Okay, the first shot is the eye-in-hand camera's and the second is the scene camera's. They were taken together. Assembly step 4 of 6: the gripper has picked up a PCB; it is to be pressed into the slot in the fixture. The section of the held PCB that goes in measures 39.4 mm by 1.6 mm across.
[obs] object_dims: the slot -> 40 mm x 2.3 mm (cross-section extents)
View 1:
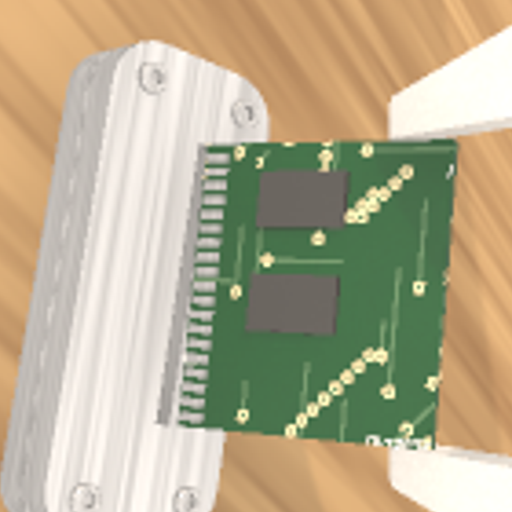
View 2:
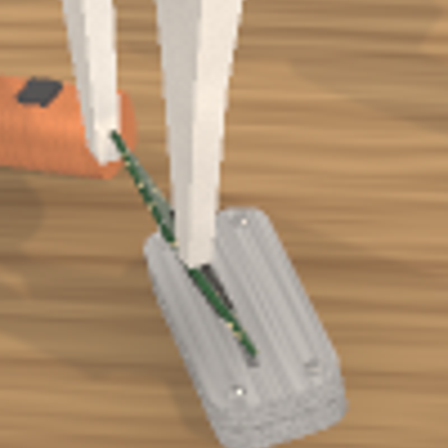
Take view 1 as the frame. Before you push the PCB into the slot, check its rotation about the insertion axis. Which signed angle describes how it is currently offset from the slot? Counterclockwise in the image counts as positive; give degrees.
+2°

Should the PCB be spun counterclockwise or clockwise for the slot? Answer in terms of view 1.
Clockwise

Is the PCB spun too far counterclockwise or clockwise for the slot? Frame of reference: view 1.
Counterclockwise

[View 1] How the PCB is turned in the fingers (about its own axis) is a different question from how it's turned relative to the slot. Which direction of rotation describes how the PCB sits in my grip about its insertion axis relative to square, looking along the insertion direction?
Clockwise

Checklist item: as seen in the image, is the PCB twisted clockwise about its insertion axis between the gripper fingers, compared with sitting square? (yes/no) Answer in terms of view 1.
Yes

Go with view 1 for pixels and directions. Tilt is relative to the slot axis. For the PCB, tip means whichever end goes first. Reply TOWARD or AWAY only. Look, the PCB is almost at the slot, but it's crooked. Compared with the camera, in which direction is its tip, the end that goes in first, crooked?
TOWARD
